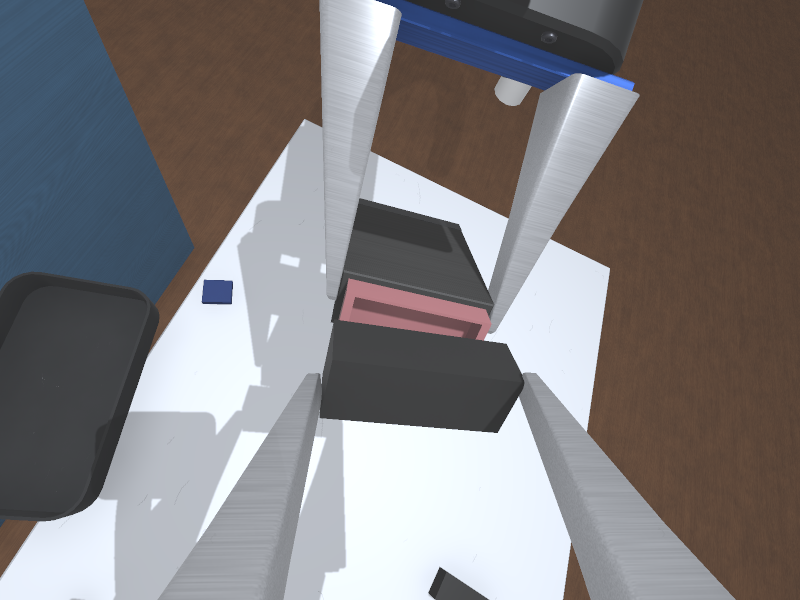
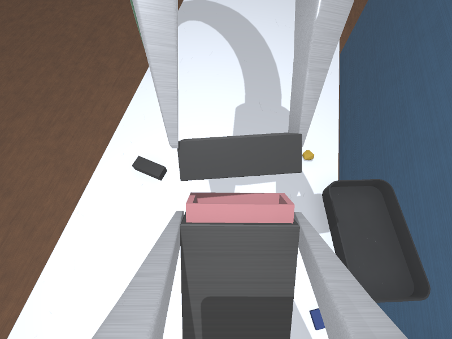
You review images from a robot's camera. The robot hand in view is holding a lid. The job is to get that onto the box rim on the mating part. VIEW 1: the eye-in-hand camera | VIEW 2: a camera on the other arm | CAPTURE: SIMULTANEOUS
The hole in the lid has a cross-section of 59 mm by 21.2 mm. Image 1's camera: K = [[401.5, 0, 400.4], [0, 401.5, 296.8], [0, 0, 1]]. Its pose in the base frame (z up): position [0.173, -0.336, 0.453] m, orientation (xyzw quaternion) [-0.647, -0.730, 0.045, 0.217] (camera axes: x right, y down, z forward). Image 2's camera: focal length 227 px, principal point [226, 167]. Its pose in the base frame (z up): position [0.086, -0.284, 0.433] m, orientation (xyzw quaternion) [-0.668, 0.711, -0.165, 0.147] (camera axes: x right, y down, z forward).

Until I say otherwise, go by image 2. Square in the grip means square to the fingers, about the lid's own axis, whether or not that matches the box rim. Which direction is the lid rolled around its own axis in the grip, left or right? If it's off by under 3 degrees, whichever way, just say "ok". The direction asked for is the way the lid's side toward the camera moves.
Left

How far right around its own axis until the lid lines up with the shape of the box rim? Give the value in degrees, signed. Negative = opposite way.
-1.3

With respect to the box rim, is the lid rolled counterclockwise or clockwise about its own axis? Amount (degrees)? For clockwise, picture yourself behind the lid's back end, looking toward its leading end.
Counterclockwise, 1.3 degrees

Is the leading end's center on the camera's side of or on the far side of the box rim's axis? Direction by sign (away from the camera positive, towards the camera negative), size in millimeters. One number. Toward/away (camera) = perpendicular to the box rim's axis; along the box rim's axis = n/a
2.5
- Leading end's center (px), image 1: [414, 358]
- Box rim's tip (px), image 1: [413, 329]
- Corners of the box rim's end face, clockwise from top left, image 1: [346, 292], [491, 324], [473, 362], [336, 334]
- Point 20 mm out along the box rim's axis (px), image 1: [417, 363]
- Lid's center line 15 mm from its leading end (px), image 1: [421, 388]
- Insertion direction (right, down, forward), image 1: [-0.04, -0.52, 0.85]
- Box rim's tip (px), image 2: [239, 198]
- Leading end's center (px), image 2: [239, 172]
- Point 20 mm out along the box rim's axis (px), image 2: [240, 163]
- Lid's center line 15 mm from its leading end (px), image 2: [238, 145]
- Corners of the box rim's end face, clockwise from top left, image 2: [190, 192], [284, 193], [294, 204], [185, 203]
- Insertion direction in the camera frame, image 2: [-0.02, 0.98, 0.20]
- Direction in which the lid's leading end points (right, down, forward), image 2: [0.06, 0.98, 0.18]
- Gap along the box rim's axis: 14.6 mm
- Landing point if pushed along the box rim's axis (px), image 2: [238, 196]
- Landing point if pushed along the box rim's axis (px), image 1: [412, 334]

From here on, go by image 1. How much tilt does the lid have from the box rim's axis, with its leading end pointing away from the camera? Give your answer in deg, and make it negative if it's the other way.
-2.5

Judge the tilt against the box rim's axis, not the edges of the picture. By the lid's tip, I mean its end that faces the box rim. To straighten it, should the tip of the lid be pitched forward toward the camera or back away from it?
The tip should be pitched back away from the camera.

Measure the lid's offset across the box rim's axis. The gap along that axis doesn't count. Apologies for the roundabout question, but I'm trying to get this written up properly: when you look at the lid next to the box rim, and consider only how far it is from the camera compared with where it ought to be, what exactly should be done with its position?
Move it closer to the camera

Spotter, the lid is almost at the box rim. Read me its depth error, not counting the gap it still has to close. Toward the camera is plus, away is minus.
-2.3 mm
